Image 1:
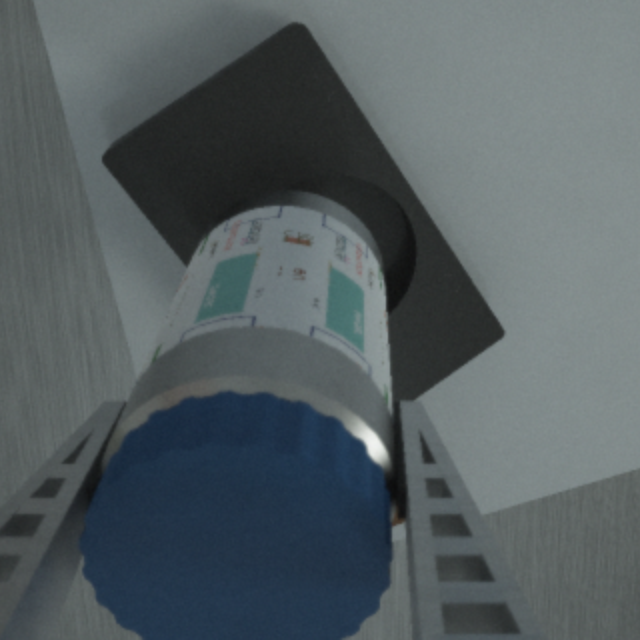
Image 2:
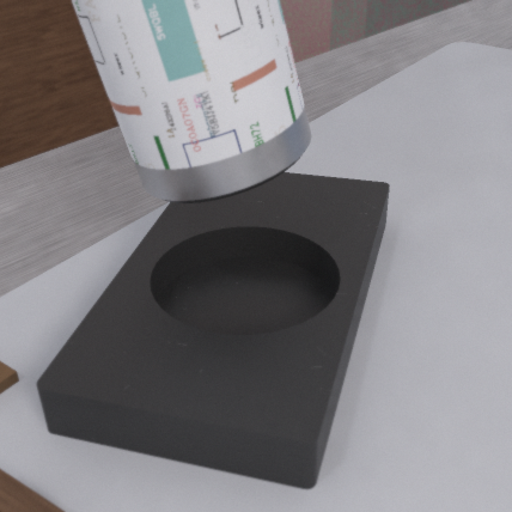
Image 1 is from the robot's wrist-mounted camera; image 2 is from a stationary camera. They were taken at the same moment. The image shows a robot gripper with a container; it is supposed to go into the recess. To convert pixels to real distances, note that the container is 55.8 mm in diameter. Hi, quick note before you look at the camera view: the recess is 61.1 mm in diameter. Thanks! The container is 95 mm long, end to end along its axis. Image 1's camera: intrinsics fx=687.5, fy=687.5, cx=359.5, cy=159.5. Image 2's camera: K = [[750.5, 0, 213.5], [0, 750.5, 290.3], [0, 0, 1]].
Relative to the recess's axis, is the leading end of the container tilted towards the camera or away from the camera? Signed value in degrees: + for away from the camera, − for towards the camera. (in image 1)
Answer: -5
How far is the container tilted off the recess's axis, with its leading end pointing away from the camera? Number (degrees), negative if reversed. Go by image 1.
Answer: -5
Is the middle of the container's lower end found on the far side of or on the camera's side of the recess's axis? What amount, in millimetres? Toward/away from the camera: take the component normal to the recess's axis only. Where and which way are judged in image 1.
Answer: Camera's side, 13.6 mm
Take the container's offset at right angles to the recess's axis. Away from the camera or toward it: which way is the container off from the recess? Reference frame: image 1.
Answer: toward
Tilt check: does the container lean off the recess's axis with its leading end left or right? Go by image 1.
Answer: Right
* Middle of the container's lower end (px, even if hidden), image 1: [289, 272]
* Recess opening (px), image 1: [332, 260]
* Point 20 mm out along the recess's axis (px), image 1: [341, 282]
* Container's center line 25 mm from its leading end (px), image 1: [280, 322]
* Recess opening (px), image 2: [244, 275]
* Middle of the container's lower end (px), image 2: [227, 161]
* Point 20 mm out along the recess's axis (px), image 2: [242, 221]
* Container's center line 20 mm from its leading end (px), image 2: [208, 103]
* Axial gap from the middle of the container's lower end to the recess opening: 30.9 mm
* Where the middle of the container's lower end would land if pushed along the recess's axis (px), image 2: [230, 244]
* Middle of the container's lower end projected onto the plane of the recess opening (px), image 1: [281, 239]
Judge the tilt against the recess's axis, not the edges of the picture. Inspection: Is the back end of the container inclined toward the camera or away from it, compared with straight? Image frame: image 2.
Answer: The back end is inclined 3° away from the camera.
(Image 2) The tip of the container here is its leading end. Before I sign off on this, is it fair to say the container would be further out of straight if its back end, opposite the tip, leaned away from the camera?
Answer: Yes
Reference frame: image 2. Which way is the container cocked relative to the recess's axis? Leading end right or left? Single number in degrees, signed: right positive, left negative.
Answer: 14
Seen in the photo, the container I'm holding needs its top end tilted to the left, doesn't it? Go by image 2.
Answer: No
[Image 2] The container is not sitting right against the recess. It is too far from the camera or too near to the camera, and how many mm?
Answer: Too far from the camera, by 19.1 mm.
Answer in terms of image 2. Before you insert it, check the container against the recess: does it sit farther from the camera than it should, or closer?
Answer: Farther
